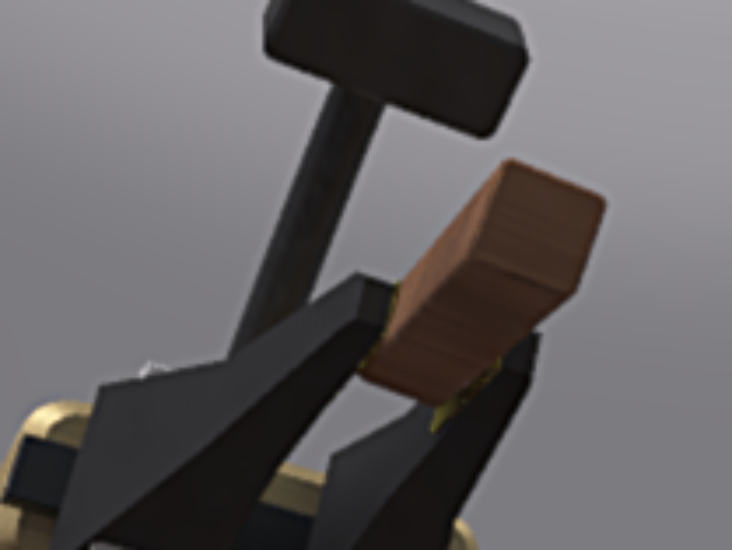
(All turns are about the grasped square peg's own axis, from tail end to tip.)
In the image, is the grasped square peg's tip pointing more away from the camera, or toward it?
Toward
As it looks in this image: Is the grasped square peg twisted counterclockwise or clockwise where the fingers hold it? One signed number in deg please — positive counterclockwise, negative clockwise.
-4
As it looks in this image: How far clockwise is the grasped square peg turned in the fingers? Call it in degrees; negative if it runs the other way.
4
